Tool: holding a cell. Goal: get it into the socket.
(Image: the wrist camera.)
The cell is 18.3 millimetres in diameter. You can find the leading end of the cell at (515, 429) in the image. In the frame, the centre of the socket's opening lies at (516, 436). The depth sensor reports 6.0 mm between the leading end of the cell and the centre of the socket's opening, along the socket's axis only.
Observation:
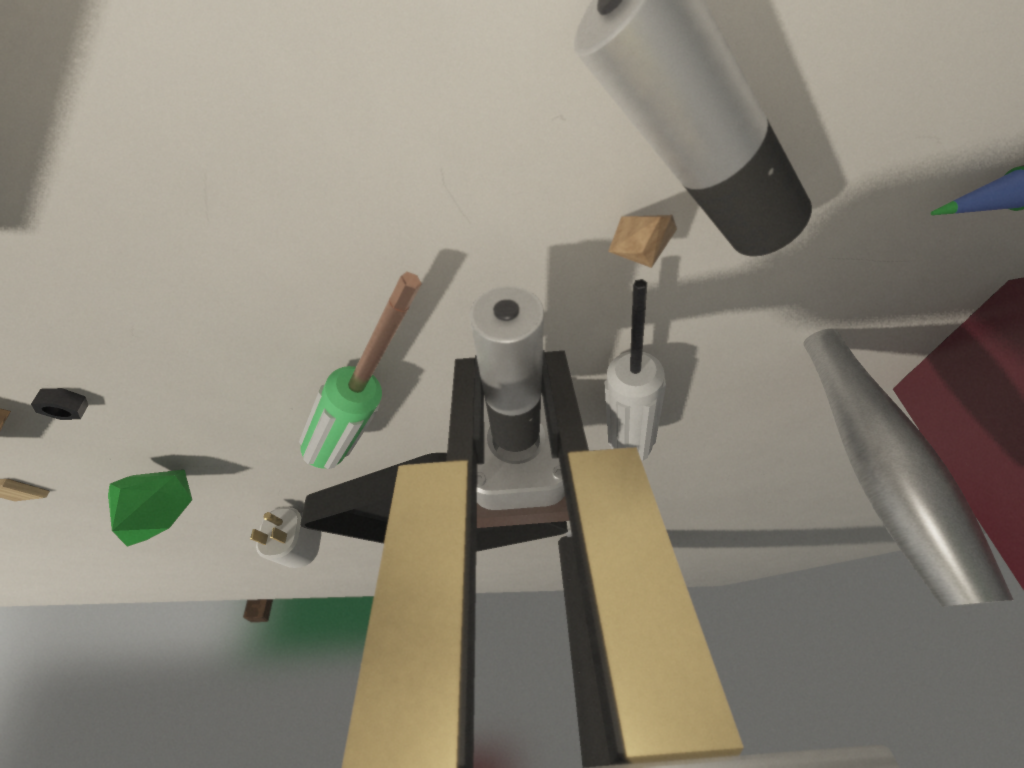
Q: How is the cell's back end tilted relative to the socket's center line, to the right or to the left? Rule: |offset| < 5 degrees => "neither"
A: neither
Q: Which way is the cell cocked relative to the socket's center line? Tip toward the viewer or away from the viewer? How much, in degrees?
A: 0 degrees
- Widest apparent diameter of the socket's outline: 48 px
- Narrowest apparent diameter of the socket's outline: 44 px
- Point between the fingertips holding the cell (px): (510, 365)
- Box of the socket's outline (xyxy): [492, 415, 540, 459]
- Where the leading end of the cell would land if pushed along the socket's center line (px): (516, 436)
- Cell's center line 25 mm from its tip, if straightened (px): (512, 395)
